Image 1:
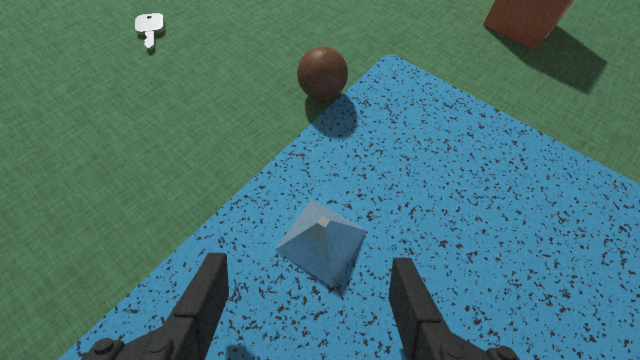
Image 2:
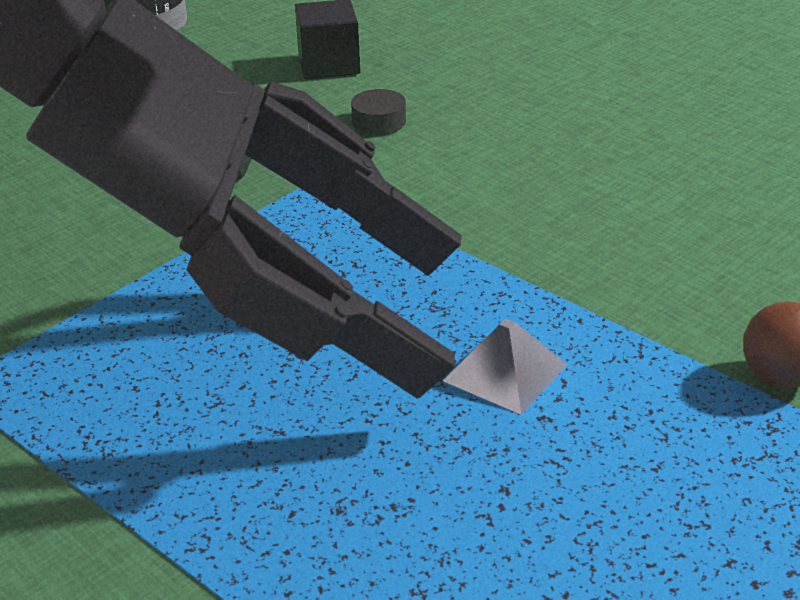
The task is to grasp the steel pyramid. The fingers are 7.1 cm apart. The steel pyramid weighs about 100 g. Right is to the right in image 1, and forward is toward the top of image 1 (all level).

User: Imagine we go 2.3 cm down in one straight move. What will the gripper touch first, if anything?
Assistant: The table
